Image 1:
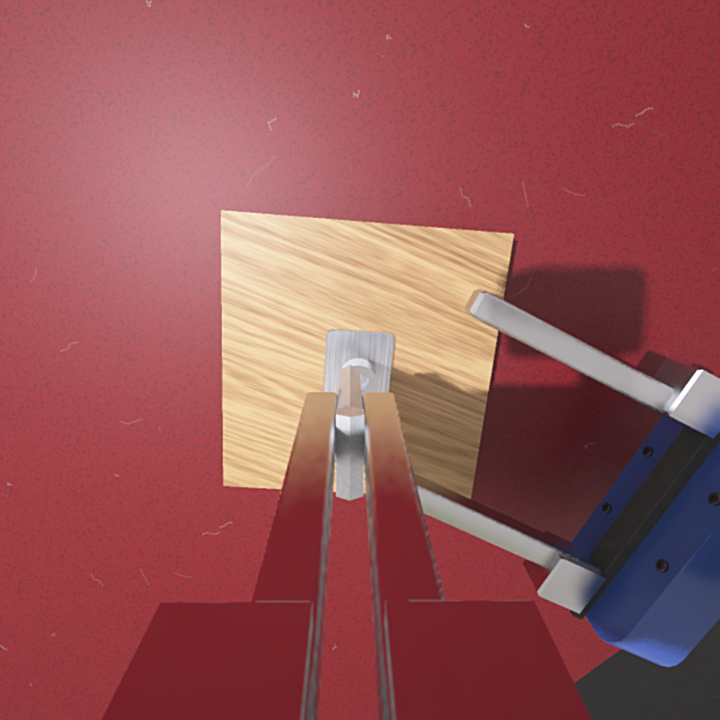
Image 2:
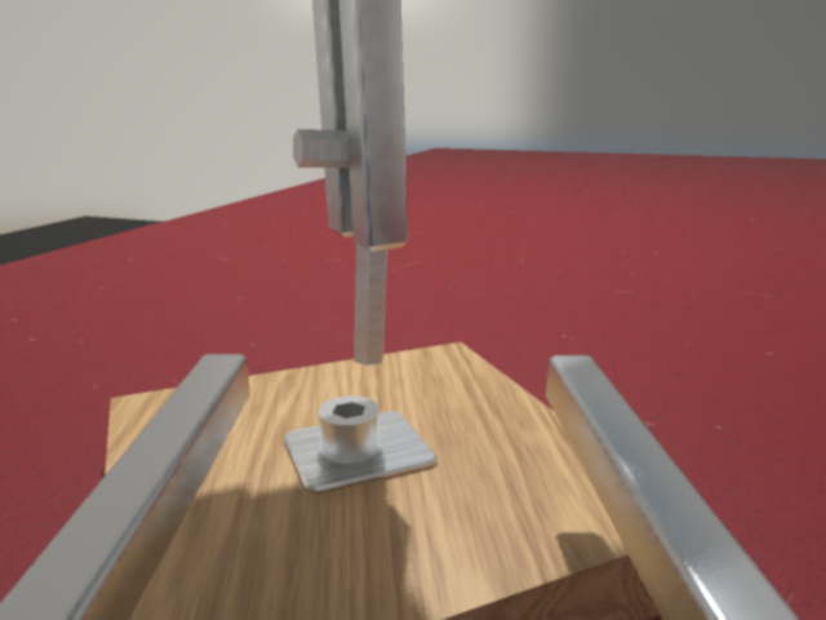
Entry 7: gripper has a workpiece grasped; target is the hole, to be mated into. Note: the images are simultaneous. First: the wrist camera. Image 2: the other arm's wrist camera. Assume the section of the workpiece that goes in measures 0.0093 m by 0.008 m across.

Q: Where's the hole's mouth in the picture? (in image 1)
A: [358, 383]

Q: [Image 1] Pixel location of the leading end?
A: [349, 374]

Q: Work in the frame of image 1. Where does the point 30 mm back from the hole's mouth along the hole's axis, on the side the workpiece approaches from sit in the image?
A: [360, 408]

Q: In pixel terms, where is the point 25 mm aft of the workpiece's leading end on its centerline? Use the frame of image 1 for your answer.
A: [349, 392]

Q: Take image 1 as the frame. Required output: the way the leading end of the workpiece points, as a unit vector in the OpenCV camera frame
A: [-0.02, -0.22, 0.97]

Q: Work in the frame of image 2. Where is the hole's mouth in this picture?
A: [349, 409]

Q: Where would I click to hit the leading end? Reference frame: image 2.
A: [368, 360]

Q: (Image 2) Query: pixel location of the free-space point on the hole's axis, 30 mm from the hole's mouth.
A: [346, 310]

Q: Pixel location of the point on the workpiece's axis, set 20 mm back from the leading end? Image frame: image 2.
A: [370, 294]

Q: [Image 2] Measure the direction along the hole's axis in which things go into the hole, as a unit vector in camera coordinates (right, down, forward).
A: [-0.01, 0.95, 0.32]

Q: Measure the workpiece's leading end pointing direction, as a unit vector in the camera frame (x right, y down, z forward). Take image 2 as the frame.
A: [-0.05, 0.95, 0.30]

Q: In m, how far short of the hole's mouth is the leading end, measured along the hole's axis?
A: 0.0121 m

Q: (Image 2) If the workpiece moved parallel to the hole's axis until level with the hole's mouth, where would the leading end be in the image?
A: [369, 398]

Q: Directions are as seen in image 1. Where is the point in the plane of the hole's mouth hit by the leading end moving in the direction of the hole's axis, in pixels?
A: [349, 366]

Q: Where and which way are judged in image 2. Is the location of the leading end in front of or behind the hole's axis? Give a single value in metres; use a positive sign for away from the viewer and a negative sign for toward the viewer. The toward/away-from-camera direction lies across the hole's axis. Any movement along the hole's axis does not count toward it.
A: 0.0068

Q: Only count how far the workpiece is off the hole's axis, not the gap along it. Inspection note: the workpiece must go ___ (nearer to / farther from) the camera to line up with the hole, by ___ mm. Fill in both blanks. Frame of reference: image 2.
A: Nearer to, 6.8 mm

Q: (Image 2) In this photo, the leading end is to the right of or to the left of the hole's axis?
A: right

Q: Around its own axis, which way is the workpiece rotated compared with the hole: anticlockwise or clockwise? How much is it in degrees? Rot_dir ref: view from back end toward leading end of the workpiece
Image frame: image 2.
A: 4 deg anticlockwise

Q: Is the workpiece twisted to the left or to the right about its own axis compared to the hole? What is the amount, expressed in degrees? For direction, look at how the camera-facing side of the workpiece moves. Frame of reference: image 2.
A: 4 deg right

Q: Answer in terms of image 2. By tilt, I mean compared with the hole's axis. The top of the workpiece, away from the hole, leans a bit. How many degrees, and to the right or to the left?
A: 3° to the right

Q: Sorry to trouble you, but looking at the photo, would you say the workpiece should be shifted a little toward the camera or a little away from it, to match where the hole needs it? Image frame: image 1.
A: away
